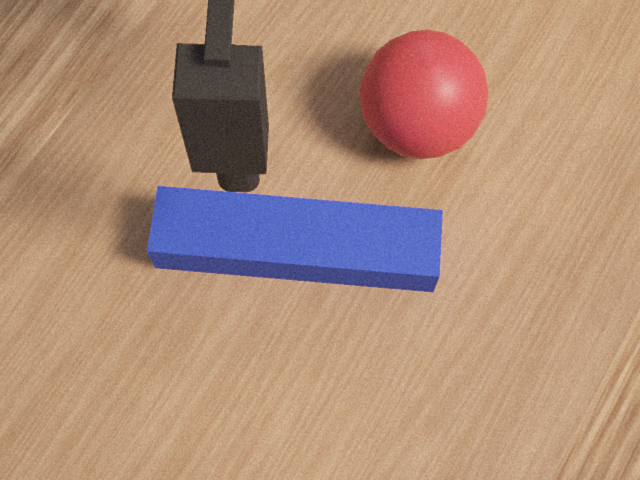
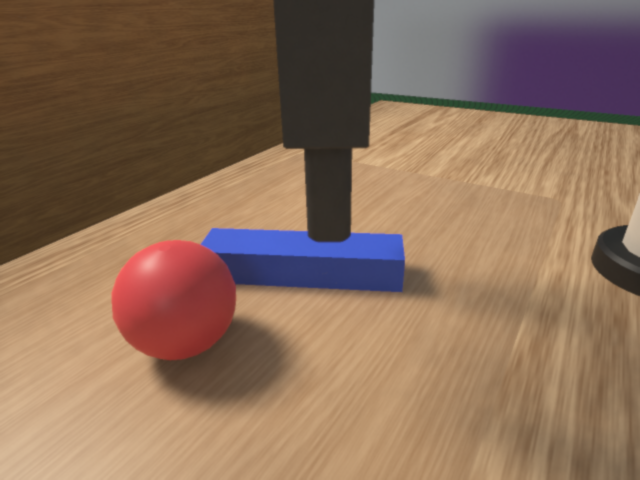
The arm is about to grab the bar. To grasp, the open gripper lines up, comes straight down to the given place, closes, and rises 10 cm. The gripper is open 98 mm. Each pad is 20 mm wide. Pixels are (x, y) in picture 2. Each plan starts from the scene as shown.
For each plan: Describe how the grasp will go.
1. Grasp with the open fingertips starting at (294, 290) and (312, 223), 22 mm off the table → It's held firmly, and lifts cleanly.
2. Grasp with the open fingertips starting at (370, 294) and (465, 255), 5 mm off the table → A finger catches its edge, and pushes it aside.
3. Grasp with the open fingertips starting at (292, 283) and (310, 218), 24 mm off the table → It's held firmly, and lifts cleanly.
